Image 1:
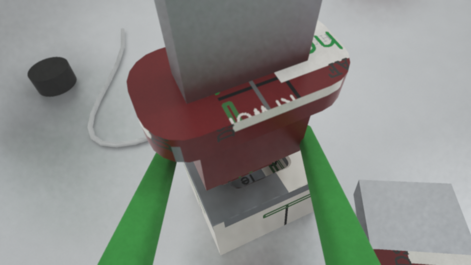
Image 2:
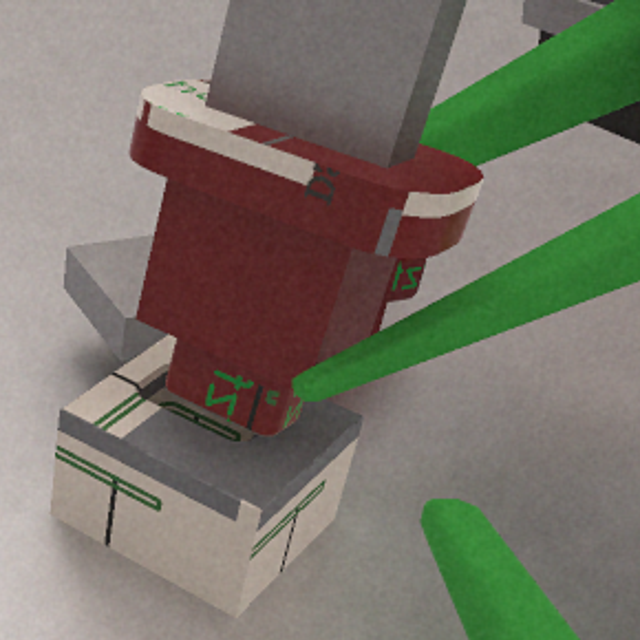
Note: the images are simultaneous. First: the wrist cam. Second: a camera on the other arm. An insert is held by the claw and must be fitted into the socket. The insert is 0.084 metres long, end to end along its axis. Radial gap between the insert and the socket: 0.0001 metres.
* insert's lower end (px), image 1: x=239, y=161
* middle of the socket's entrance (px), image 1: x=255, y=163
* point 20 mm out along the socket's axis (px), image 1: x=254, y=129
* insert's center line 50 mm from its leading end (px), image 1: x=240, y=72
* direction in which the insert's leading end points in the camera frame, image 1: [0.01, 0.55, 0.84]
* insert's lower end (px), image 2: x=230, y=404
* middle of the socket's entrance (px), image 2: x=205, y=401
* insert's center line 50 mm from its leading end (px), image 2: x=304, y=143
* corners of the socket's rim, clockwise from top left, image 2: x=134, y=390, x=172, y=362, x=278, y=411, x=241, y=442
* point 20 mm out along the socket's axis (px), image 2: x=222, y=311
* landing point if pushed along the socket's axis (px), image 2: x=227, y=416
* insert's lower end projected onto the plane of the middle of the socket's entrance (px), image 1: x=240, y=166

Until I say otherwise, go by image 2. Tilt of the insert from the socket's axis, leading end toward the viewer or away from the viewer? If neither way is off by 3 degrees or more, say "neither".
toward

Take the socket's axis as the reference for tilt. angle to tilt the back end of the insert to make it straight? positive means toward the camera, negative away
+8°

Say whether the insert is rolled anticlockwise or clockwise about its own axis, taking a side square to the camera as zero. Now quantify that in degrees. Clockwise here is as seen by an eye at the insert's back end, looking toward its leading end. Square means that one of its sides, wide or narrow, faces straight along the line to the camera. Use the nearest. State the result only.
clockwise, 23 degrees

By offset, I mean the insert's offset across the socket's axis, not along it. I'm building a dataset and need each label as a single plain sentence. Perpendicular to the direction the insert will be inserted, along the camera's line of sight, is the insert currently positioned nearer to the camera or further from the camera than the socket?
It is positioned nearer to the camera.

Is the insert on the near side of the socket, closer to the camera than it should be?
Yes

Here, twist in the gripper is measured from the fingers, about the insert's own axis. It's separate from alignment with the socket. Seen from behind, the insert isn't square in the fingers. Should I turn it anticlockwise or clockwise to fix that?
clockwise

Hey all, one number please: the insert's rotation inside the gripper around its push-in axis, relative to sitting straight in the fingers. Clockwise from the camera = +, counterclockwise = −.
-26°

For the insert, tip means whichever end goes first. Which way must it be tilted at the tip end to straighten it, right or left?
right
